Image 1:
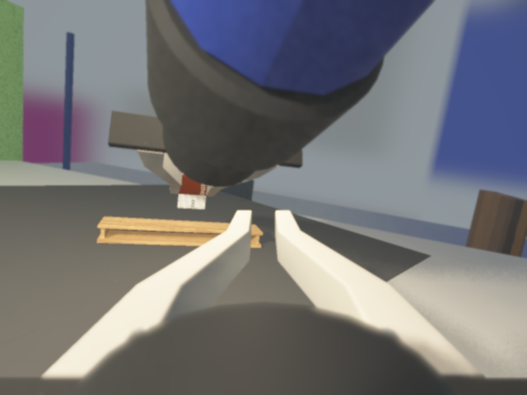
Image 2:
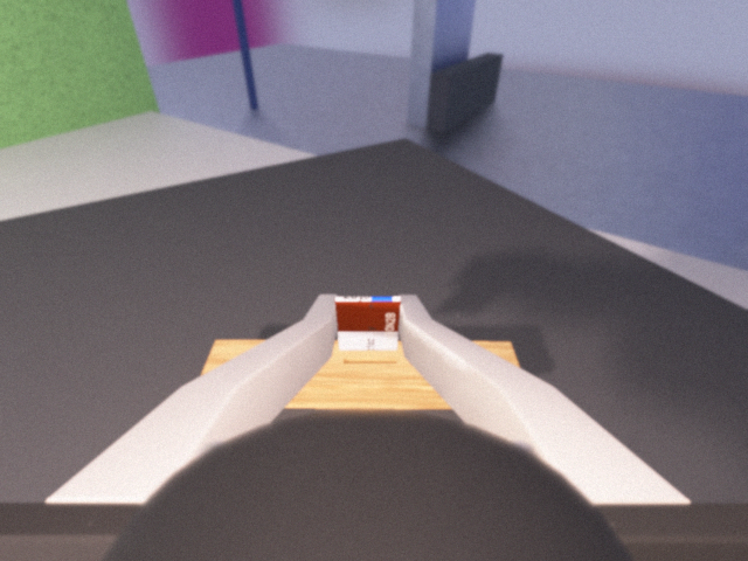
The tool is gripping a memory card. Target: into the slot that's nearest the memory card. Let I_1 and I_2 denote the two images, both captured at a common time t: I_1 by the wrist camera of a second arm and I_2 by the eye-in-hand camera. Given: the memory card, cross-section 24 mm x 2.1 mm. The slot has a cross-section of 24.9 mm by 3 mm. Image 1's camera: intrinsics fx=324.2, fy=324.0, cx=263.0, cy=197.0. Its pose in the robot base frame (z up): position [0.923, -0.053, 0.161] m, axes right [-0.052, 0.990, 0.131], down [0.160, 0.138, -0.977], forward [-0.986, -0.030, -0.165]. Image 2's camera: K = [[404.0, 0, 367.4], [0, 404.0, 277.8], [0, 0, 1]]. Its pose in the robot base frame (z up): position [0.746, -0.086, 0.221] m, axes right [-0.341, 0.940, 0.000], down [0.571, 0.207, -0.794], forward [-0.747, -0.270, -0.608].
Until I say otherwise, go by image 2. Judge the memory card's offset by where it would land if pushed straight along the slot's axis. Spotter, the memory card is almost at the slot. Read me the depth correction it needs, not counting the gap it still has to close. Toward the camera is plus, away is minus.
-8.9 mm
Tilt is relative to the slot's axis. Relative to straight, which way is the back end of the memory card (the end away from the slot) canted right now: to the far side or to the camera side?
Camera side
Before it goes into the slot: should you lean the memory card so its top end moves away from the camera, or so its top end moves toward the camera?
away
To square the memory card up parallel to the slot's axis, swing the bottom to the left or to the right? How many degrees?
Left, 0.2°
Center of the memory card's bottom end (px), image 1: (191,208)
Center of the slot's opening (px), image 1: (189,224)
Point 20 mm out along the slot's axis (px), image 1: (191,204)
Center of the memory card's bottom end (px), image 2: (368,348)
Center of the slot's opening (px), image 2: (370,360)
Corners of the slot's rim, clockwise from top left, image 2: (343,358), (396,358), (397,363), (343,363)
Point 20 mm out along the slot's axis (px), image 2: (370,330)
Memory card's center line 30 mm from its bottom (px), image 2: (367,302)
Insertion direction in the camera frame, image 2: [0.00, 0.79, 0.61]
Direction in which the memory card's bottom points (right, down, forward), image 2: [0.00, 0.69, 0.73]
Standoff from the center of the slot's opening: 18.3 mm
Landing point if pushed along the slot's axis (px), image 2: (368,376)
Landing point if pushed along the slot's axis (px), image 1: (189,227)
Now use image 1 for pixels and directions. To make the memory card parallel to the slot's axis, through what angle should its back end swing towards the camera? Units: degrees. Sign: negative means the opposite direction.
-9.3
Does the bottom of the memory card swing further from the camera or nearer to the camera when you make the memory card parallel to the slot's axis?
Nearer
